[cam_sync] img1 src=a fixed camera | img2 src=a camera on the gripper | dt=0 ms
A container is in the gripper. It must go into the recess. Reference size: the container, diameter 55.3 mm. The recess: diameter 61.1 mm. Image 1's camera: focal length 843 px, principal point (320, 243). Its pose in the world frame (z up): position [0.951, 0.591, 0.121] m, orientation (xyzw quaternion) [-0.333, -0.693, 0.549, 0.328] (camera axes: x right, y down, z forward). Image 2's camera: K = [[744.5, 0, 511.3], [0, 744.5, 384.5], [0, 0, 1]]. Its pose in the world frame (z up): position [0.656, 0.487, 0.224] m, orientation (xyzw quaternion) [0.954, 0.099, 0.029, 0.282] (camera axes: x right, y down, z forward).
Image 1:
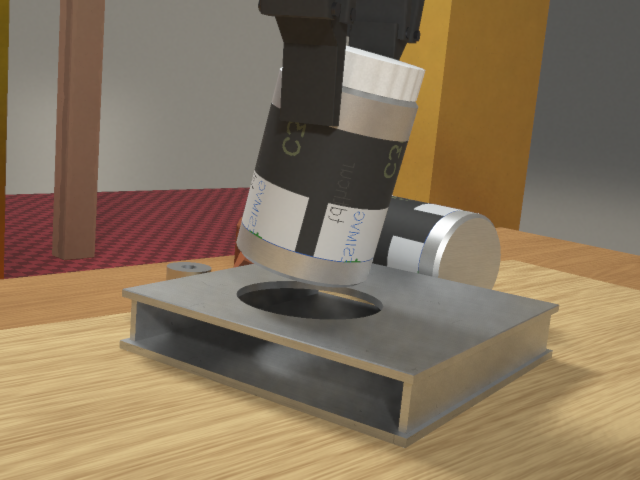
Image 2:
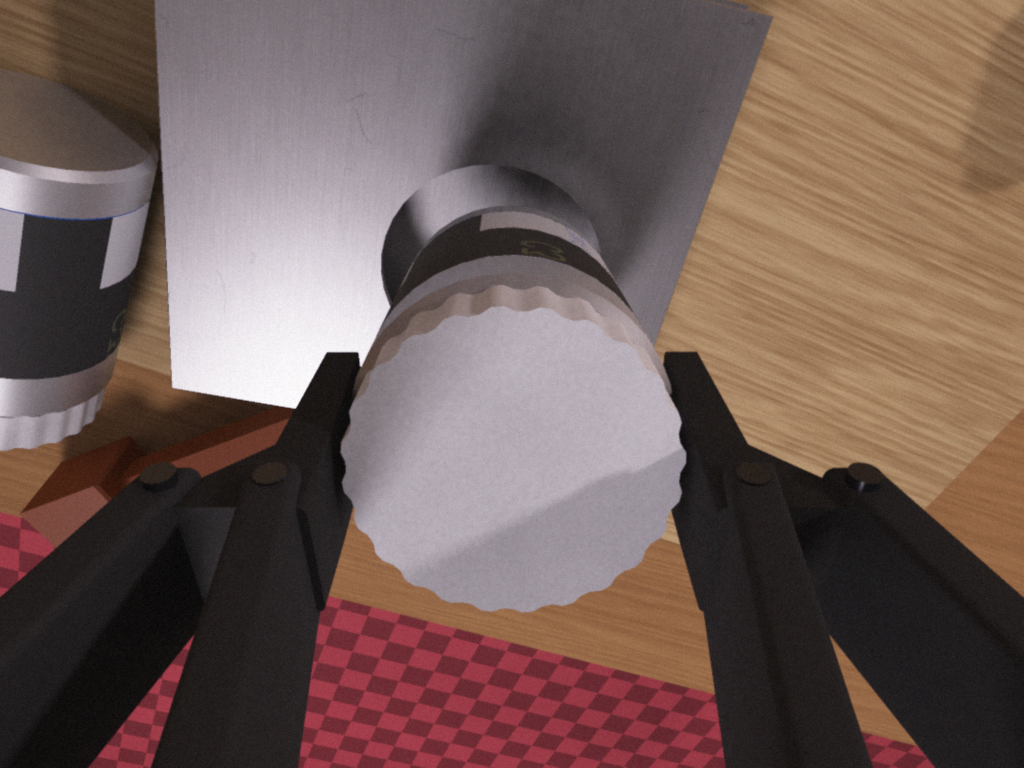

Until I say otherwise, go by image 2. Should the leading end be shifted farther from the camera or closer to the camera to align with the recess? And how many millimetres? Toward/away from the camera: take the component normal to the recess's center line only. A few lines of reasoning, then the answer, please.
Image 2: leading end at (508, 311), recess at (491, 275)
Image 1: leading end at (301, 262), recess at (310, 298)
Let g be the gap along the axis, d the offset away from image 2's camera, and s the offset to the right in image 2
s ≈ 4.8 mm
In image 2 it looks 9.3 mm out along the axis: 0.42 g + 0.91 d - 0.03 s = 9.3
In image 1 it looks 14.5 mm out along the axis: 0.97 g + 0.1 d - 0.22 s = 14.5
Solving: g = 15.7 mm, d = 3.1 mm
=> Closer, 3.1 mm

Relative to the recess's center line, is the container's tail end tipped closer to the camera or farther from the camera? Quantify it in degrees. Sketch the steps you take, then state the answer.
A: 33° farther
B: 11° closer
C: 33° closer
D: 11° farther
Leading end at (508, 311)
50 mm back along its center line: (510, 382)
If it were straight, that would be at (507, 424)
The difference has a component of 39.5 px closer to the camera
At about 4.09 px/mm, that's 39.5 / 4.09 = 9.7 mm
Its tail end leans asin(9.7 / 50) = 11° that way, so its leading end points farther from the camera
=> B
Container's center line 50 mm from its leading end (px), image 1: (333, 144)
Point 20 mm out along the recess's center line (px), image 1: (314, 251)
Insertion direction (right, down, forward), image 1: [-0.09, 0.98, 0.18]
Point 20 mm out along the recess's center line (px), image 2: (489, 308)
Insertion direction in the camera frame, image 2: [0.00, -0.54, 0.84]
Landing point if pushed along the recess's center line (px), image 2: (508, 285)
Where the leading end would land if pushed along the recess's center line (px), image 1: (298, 299)

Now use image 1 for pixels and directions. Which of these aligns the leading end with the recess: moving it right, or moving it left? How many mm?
Right, 4.8 mm

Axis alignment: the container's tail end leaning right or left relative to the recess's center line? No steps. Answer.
Right

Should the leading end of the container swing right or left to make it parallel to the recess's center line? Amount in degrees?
Right, 10°
